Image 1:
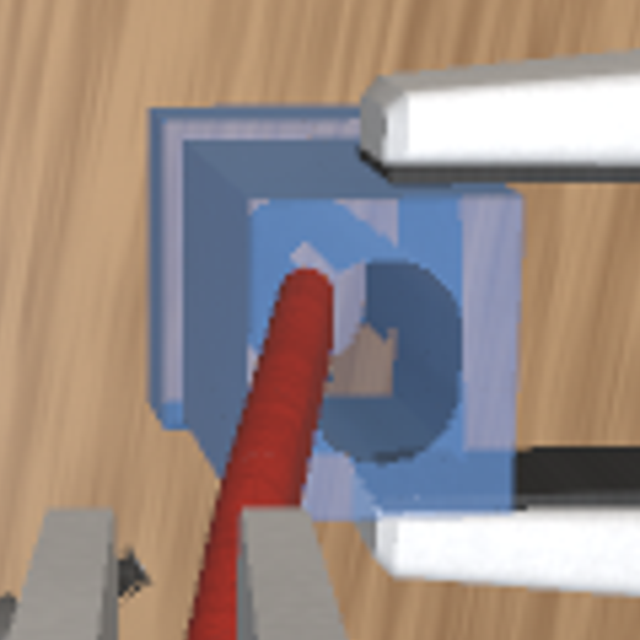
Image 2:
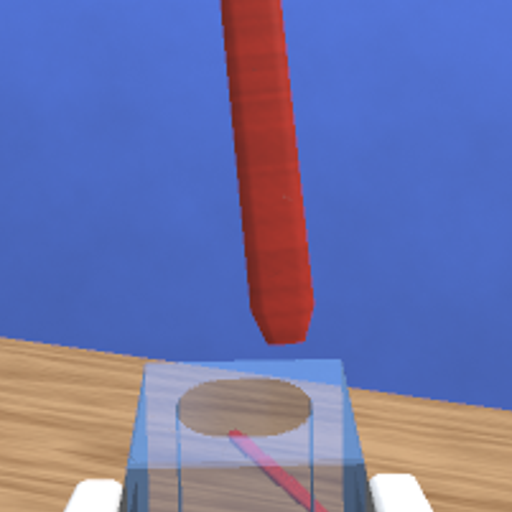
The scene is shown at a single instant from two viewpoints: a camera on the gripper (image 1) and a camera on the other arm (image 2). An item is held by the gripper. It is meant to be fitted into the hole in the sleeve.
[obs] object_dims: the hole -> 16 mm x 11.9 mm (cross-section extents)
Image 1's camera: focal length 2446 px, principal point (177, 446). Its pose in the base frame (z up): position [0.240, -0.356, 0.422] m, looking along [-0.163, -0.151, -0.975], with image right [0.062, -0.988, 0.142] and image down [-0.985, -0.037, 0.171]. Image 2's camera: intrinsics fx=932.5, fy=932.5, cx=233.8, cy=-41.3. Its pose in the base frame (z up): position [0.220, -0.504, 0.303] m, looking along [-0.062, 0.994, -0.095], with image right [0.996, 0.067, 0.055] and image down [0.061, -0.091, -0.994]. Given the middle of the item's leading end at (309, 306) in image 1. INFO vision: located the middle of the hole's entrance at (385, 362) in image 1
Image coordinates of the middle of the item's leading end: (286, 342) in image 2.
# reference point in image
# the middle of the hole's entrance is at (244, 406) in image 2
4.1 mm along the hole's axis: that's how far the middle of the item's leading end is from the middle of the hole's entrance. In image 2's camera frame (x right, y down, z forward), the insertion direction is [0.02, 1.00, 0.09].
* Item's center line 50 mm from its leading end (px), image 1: (248, 550)
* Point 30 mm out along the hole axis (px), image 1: (487, 461)
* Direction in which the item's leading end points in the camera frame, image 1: [0.12, -0.32, 0.94]
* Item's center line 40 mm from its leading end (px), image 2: (252, 21)
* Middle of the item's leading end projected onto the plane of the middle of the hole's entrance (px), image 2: (286, 374)
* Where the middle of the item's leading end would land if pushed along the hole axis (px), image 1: (299, 295)

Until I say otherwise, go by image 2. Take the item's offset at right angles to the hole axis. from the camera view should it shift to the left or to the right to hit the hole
to the left

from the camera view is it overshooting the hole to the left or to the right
to the right

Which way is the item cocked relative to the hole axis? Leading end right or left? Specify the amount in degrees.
Right, 4.9°

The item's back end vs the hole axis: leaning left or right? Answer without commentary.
Left

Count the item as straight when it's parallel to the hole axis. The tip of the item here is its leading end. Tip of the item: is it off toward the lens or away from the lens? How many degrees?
Toward the lens, 14.6°

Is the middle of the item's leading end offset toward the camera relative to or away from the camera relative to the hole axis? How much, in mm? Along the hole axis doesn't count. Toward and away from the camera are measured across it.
Away, 7.0 mm

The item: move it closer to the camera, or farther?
Closer

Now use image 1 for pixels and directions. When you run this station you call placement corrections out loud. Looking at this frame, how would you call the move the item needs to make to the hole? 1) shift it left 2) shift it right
2

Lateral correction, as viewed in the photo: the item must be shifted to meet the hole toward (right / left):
Right

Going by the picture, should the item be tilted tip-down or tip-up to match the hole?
tip-down

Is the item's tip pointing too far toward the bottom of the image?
No
